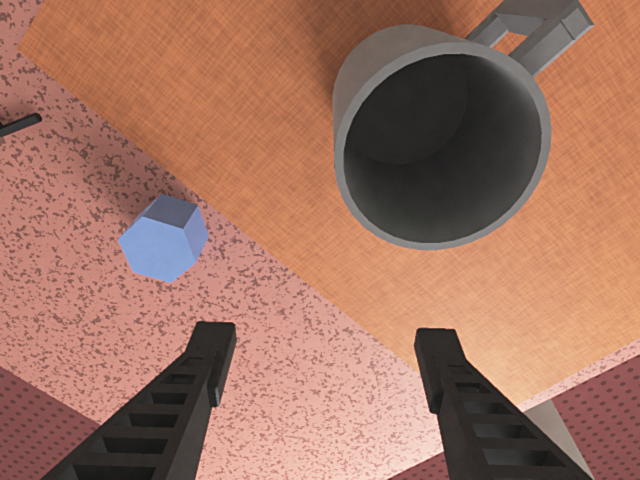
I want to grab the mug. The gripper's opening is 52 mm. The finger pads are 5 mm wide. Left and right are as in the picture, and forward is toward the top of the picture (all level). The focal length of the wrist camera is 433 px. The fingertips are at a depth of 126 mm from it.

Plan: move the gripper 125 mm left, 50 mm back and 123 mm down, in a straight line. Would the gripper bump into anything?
No

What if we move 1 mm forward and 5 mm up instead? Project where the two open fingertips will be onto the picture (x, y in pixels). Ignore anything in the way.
(232, 339) and (418, 344)

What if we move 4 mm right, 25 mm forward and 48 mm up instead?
(189, 411) and (503, 421)

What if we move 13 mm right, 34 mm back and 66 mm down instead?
(297, 291) and (409, 295)

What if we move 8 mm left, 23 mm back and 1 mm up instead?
(217, 390) and (381, 395)

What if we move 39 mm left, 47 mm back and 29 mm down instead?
(164, 371) and (293, 375)

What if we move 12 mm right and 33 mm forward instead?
(270, 233) and (476, 238)

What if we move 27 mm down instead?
(250, 279) and (401, 284)
